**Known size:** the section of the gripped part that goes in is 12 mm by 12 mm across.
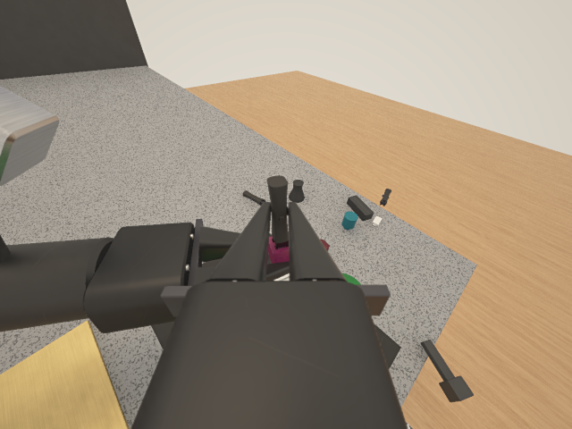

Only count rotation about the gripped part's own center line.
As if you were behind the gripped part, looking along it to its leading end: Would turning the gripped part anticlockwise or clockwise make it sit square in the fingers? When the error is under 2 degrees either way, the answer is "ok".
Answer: Clockwise
